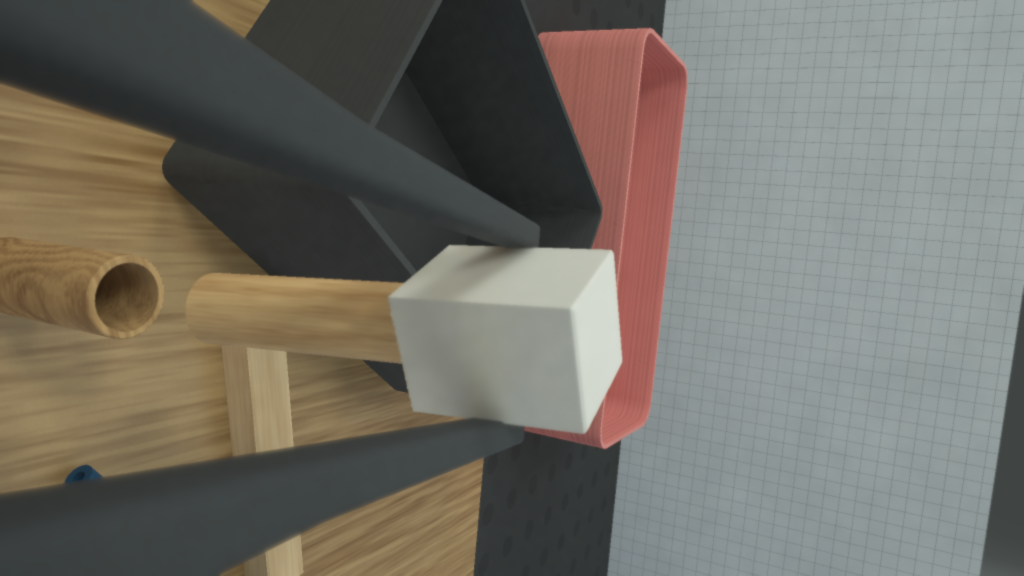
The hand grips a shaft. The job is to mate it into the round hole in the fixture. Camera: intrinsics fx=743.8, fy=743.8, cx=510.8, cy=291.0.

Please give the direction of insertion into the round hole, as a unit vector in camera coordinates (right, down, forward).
[-0.89, -0.12, 0.45]
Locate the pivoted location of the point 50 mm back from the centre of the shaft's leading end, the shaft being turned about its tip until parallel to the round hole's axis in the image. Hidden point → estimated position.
(394, 341)
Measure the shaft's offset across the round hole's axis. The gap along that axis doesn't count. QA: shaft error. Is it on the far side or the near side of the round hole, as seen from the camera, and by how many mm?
Far side, 0.8 mm
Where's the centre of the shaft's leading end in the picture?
(210, 307)
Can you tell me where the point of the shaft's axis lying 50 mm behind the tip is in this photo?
(403, 323)
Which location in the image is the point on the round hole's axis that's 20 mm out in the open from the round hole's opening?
(186, 308)
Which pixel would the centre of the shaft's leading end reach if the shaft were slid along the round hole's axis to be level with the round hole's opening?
(132, 293)
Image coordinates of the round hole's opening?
(128, 297)
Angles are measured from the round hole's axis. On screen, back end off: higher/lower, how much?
Higher, 4°
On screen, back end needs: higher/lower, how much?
Lower, 4°
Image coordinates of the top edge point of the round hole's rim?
(136, 263)
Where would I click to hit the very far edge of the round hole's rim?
(157, 302)
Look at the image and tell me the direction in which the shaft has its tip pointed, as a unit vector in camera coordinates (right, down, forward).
[-0.92, -0.05, 0.40]
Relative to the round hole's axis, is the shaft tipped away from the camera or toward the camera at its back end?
away
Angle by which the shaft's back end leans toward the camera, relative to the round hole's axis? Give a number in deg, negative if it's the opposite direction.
-2
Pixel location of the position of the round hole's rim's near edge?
(95, 291)
